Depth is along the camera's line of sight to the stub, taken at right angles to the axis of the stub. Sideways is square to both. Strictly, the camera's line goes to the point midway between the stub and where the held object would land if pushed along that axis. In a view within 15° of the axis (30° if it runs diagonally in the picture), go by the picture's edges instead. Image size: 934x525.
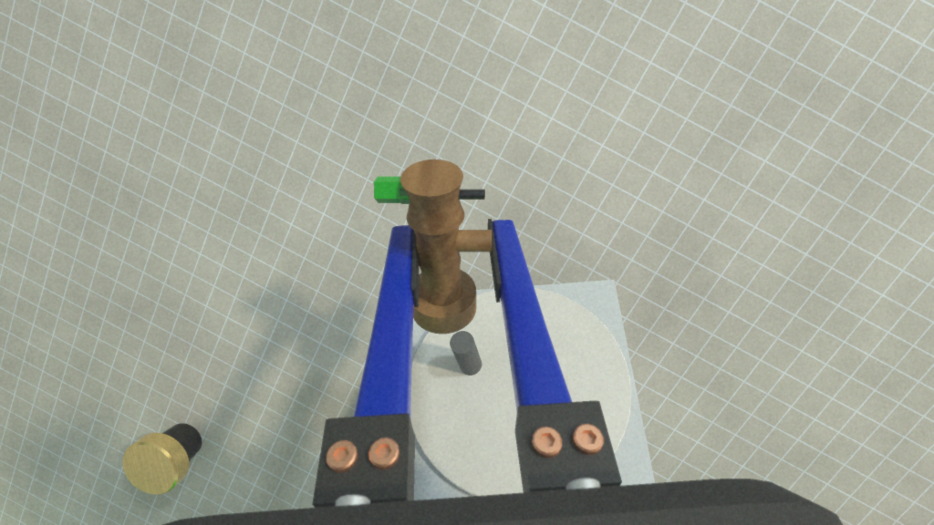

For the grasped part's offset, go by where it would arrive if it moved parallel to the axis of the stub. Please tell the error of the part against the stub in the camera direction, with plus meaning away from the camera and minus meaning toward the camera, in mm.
-2 mm
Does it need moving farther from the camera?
Yes.
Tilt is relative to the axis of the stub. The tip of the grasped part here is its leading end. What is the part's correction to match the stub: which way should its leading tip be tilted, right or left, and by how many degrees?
Right, 11 degrees
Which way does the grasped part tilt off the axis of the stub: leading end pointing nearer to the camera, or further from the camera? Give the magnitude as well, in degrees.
5° nearer
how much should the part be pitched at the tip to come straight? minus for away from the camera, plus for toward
-5°
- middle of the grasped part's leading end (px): (444, 307)
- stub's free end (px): (461, 342)
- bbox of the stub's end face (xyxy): [449, 330, 473, 353]
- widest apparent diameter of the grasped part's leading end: 65 px
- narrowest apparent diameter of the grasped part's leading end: 51 px
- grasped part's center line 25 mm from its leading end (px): (439, 254)
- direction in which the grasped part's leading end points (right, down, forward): [0.02, 0.70, 0.72]
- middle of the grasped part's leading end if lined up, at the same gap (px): (445, 301)
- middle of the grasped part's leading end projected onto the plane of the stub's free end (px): (460, 347)
